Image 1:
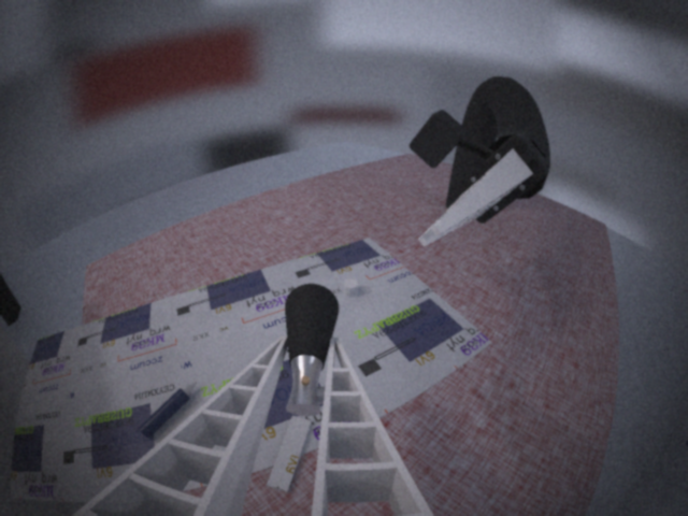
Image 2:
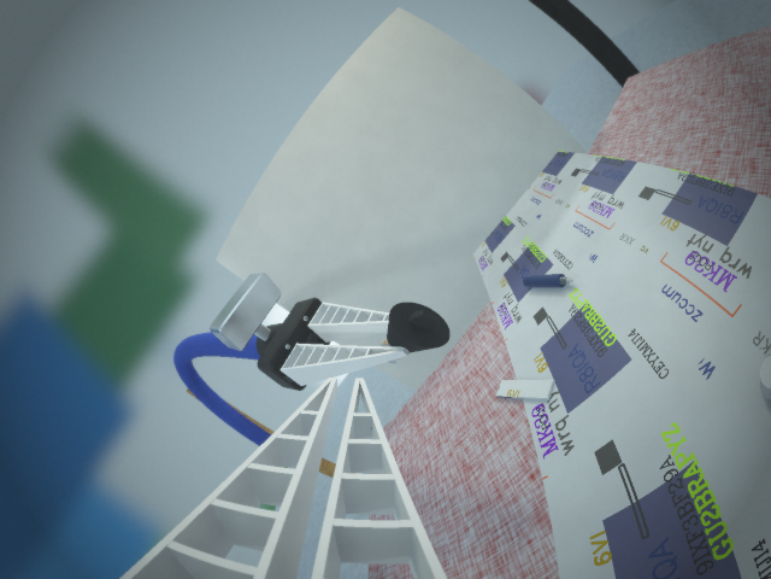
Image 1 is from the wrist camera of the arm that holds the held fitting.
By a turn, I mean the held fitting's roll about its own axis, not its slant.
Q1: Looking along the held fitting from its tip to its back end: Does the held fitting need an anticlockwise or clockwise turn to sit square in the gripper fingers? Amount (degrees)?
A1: clockwise, 8°
